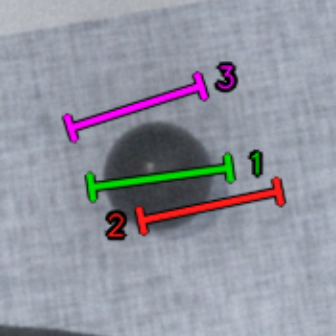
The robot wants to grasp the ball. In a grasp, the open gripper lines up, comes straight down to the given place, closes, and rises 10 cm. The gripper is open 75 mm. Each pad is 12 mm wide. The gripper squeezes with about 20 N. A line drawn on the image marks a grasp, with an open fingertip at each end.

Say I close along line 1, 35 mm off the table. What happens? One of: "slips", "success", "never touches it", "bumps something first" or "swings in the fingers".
success
